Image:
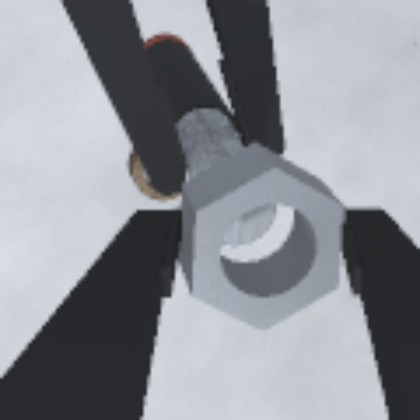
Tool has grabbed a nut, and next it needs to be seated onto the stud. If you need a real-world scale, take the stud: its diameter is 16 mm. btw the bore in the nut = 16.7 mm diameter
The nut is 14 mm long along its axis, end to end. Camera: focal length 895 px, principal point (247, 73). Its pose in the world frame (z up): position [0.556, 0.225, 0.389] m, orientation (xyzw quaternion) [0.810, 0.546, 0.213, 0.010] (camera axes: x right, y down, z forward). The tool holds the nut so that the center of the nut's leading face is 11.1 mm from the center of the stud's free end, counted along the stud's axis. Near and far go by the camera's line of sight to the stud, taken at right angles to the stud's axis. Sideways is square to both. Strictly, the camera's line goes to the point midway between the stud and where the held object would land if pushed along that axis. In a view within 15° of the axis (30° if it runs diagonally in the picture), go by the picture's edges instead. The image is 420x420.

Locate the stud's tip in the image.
(238, 210)

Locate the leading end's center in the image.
(249, 219)

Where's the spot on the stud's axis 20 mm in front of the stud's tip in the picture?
(260, 255)

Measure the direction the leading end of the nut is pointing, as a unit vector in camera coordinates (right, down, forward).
[-0.24, -0.24, 0.94]

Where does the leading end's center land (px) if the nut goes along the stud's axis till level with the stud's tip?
(238, 196)

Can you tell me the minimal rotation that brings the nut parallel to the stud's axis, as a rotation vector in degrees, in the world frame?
[2, -1, 0]

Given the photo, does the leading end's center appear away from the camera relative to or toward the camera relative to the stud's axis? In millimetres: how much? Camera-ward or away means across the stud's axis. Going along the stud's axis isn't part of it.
2.6 mm toward

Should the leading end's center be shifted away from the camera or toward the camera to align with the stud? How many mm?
2.6 mm away
